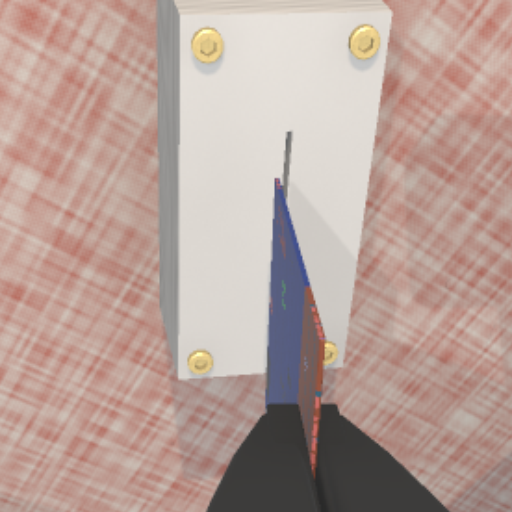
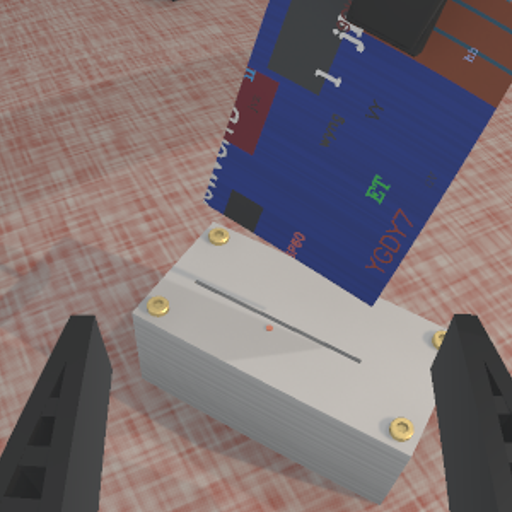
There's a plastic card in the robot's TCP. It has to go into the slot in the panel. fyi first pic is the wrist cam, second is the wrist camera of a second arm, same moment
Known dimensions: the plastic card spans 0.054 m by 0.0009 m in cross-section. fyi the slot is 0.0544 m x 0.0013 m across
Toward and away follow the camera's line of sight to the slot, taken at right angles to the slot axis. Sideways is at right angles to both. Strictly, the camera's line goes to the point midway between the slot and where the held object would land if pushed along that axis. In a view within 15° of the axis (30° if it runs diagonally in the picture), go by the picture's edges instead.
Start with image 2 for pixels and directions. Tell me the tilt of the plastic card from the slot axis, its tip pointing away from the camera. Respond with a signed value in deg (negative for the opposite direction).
-4
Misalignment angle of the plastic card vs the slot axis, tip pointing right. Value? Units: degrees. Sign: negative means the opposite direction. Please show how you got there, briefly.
Tip at x=286, y=252
50 mm back along its center line: x=357, y=98
If it were straight, that would be at x=307, y=95
The difference has a component of 51.0 px right
At about 4.6 px/mm, that's 51.0 / 4.6 = 11.1 mm
Its rear end leans asin(11.1 / 50) = 13° that way, so its tip points left
Final answer: -13
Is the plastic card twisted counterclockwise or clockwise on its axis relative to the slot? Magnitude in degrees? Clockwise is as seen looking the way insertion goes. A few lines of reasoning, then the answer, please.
Across its tip, its midline runs from x=207, y=204 to x=367, y=303
Matched to the slot, that would run from x=207, y=204 to x=367, y=303
So it's rolled about 0°
Final answer: 0°
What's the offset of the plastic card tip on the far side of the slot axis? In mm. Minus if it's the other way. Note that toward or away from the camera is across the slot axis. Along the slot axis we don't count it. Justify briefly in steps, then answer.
Image 2: tip at x=286, y=252, slot at x=275, y=320
Image 1: tip at x=271, y=302, slot at x=280, y=245
Let g be the gap along the axis, d the offset away from image 2's camera, and s the offset to the right in image 2
s ≈ 0.5 mm
In image 2 it looks 18.2 mm out along the axis: 0.61 g + 0.8 d = 18.2
In image 1 it looks -6.9 mm across the axis (right is positive): -1.0 d + 0.07 s = -6.9
Solving: g = 20.7 mm, d = 6.9 mm
Final answer: 6.9
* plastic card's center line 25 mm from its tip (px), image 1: x=280, y=346
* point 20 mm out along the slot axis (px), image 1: x=299, y=289
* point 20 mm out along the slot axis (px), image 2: x=281, y=274
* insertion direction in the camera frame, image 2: [-0.05, 0.63, 0.78]
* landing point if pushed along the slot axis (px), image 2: x=279, y=301
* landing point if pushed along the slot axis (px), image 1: x=252, y=255
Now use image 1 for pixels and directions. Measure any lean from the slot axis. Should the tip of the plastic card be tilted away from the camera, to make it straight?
No
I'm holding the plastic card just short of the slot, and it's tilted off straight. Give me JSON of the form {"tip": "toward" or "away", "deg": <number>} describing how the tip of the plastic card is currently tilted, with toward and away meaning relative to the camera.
{"tip": "away", "deg": 13}
